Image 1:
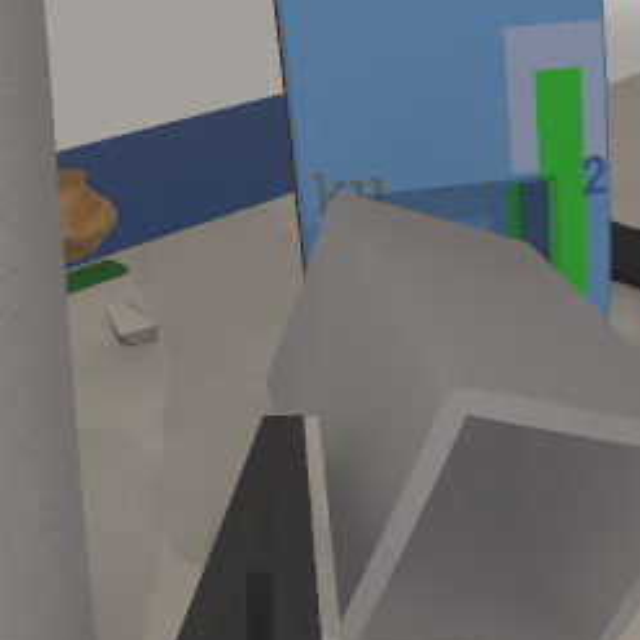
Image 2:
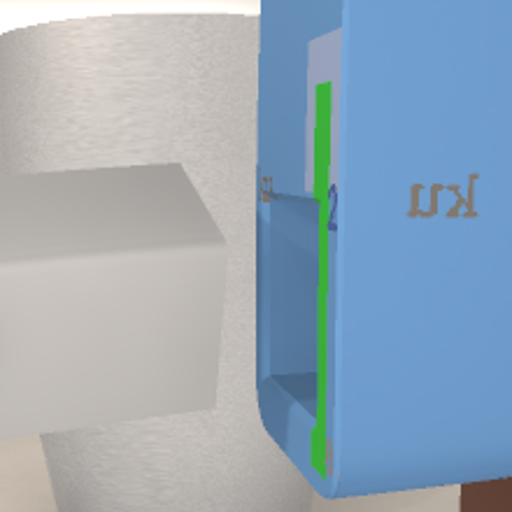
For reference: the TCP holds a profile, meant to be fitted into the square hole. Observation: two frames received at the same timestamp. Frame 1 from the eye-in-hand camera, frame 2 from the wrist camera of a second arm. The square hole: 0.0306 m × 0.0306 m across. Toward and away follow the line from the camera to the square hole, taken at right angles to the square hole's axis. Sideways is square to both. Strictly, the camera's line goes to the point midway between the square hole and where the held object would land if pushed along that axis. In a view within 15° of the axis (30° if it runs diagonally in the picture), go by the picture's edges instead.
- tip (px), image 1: (401, 320)
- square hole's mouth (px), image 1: (454, 291)
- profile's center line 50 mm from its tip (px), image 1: (532, 550)
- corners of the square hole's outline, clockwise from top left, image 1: (343, 205), (550, 182), (552, 369), (360, 394)
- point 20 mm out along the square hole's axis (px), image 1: (482, 348)
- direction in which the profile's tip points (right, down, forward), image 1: [-0.11, -0.28, 0.95]
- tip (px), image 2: (194, 282)
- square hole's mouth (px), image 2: (286, 302)
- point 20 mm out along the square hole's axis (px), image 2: (156, 307)
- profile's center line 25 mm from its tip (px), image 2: (38, 299)
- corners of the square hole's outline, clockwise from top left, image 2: (263, 197), (316, 207), (314, 426), (263, 375)
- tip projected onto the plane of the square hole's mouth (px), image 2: (271, 279)
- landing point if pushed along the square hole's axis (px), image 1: (390, 285)
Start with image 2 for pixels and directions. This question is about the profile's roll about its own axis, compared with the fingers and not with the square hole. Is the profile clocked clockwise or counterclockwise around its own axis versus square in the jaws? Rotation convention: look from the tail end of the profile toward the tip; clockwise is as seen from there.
clockwise
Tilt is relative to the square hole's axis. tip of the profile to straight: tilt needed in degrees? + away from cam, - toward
-5.7°
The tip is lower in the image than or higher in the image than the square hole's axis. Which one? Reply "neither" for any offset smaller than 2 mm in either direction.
higher
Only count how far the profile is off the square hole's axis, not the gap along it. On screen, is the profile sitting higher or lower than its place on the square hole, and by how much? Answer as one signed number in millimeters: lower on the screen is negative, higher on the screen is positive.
+4 mm
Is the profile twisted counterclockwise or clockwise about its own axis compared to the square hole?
clockwise
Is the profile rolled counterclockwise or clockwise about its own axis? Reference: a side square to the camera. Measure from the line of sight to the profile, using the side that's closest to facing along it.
clockwise
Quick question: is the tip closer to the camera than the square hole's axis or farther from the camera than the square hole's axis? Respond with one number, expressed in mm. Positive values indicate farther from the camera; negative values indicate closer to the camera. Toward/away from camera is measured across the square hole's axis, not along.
9
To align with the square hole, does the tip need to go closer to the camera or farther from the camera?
closer
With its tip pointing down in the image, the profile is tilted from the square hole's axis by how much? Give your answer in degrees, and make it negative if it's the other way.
-3.4
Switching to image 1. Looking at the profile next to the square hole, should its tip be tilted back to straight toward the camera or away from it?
Its tip should be tilted back away from the camera.
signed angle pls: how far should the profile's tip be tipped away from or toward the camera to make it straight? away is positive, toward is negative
+4.2°
